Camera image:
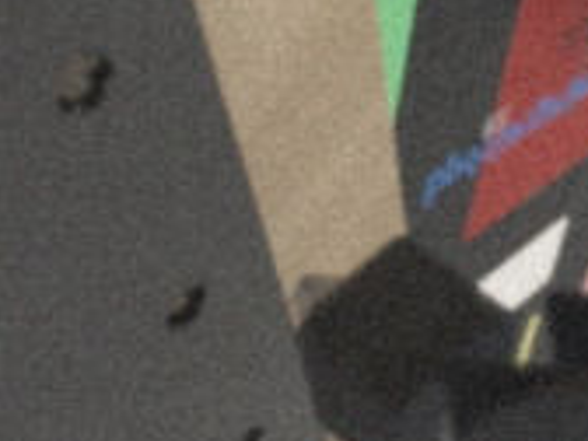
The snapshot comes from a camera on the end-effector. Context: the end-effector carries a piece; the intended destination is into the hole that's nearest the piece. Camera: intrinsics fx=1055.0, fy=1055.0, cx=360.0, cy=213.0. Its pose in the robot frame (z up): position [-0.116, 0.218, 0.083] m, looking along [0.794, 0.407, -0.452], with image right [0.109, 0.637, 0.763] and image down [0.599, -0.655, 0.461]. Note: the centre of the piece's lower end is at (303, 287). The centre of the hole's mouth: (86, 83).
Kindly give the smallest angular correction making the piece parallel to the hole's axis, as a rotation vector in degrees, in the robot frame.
[-5, 1, 0]
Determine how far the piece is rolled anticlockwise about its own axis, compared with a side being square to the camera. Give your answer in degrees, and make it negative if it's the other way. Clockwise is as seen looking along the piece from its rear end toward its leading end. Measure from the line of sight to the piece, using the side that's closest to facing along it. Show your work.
Across its leading end, its midline runs from (291, 297) to (314, 277)
Square to the camera, that would run from (293, 299) to (312, 274)
So it's rolled about 22° clockwise
Answer: -22
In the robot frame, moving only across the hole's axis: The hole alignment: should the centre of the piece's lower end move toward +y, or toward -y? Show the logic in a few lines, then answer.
Move toward the bottom of the picture ≈ -4.5 mm, along [0.39, -0.92, 0.00]
Move further from the camera ≈ -4.0 mm, along [0.92, 0.39, 0.00]
y: -4.5 × -0.92 + -4.0 × 0.39 = 2.6 mm
Answer: +y
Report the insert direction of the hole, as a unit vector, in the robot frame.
[0.00, 0.00, -1.00]
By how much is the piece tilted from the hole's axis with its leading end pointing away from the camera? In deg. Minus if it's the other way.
2
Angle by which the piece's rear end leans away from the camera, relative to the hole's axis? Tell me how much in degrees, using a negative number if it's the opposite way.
-2
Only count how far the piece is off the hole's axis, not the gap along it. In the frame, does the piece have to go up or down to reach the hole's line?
It has to go up in the frame.
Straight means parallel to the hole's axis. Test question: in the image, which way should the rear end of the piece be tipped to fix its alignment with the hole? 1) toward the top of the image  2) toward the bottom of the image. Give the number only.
1
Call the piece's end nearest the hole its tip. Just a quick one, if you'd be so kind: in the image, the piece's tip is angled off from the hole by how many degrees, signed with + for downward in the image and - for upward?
-4°
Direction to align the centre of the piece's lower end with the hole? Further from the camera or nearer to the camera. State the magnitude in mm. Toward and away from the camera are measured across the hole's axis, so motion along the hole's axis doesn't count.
nearer, 4.0 mm
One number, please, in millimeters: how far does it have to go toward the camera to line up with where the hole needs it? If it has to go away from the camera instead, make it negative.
+4.0 mm
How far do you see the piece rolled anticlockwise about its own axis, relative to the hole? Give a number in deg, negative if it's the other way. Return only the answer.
-3
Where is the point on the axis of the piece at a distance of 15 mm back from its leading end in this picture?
(442, 398)
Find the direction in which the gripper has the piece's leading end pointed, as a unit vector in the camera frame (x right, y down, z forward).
[-0.71, -0.51, 0.49]
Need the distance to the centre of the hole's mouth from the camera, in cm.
9.7 cm
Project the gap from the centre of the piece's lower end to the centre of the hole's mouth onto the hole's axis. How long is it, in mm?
27.1 mm
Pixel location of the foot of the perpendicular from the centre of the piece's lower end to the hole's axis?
(314, 226)
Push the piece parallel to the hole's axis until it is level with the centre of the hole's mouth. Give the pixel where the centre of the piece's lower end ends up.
(84, 141)
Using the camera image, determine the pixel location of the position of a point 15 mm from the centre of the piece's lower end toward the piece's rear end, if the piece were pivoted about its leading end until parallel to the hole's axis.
(453, 387)
